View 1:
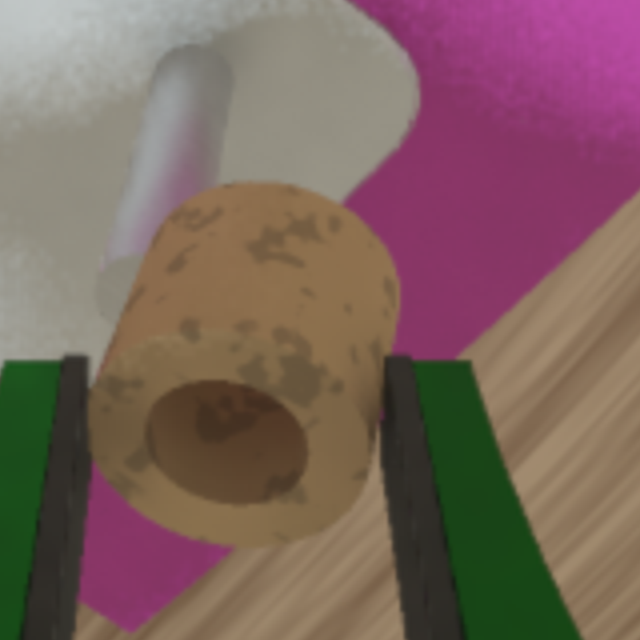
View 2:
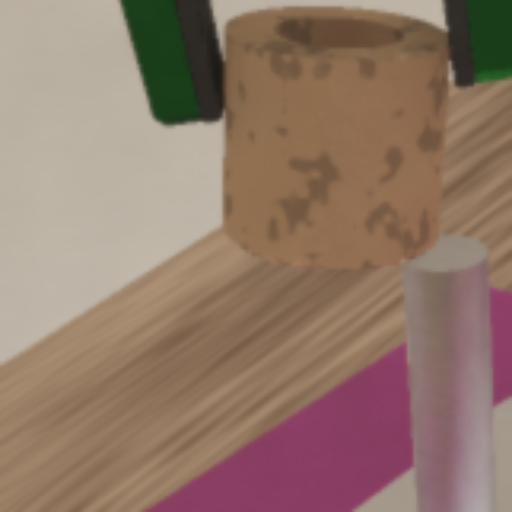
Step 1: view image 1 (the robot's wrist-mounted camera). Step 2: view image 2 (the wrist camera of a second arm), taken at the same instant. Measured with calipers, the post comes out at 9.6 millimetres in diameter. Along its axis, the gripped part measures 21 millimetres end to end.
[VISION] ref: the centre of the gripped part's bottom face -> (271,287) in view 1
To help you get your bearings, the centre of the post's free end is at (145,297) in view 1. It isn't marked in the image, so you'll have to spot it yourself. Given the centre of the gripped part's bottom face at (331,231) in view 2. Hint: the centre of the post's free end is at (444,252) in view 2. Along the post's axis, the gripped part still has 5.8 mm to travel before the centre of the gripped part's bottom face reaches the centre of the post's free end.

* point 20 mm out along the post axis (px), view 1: (116,427)
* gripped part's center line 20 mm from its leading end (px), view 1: (228,435)
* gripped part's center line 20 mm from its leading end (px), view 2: (338,42)
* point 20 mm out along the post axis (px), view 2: (435,77)
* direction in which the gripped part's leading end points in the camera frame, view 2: [-0.07, 0.90, 0.42]
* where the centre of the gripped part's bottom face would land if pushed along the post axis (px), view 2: (335,280)
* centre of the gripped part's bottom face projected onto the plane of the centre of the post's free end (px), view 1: (275,253)
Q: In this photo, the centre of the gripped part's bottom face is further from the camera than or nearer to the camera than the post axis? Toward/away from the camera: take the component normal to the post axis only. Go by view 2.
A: nearer
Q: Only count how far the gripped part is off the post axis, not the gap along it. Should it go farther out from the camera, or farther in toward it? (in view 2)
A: Farther out from the camera, 5.4 mm.
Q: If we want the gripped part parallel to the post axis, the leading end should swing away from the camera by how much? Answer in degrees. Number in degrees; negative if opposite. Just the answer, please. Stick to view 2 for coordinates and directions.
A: 4
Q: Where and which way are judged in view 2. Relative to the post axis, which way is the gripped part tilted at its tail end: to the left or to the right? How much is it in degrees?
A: right, 6 degrees
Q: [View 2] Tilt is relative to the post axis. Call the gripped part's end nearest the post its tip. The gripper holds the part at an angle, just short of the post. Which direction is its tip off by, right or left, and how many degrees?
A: Left, 6 degrees
